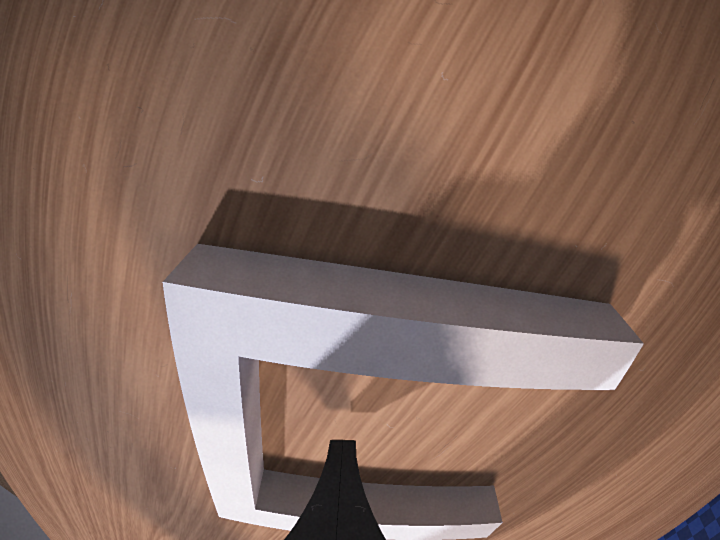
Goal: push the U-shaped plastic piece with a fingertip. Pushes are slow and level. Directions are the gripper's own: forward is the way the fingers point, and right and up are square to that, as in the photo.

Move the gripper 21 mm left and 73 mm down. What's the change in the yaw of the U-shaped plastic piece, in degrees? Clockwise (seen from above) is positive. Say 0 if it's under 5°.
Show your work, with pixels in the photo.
The push goes from [343, 443] to [309, 517].
In the photo, it goes mostly down.
The center of mass is at [344, 444].
The push's line passes through the center of mass.
Pushing down, through the center of mass, slides it with almost no turn.
Answer: 0
